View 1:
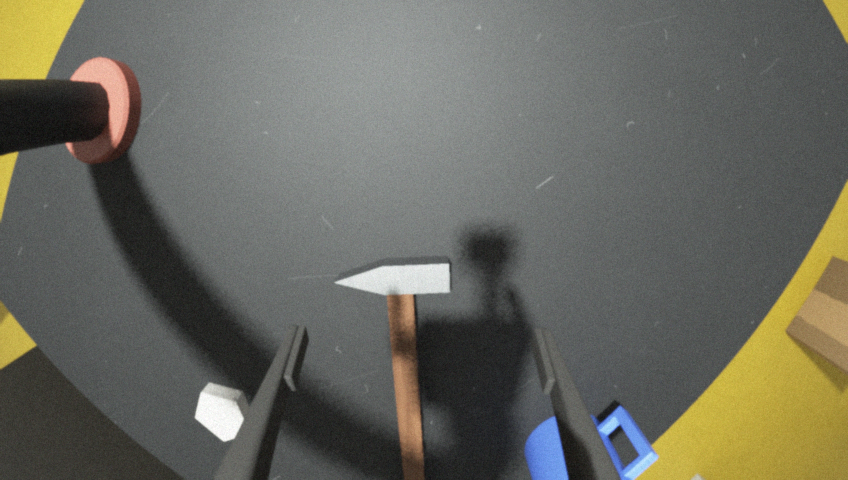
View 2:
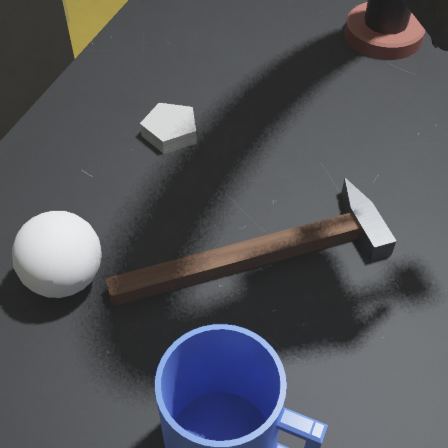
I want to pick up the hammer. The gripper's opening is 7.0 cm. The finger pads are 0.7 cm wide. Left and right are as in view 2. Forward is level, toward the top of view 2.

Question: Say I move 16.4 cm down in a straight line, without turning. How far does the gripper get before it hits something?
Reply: All the way
